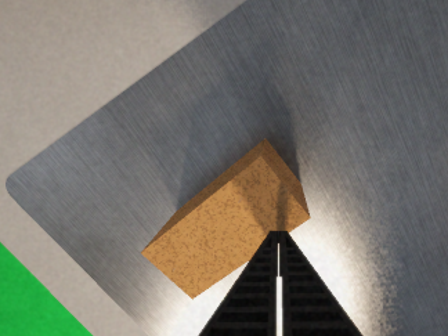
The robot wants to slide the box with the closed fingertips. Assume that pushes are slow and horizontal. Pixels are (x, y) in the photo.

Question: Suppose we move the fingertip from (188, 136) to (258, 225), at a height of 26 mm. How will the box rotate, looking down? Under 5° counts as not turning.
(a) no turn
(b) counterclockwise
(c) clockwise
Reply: c
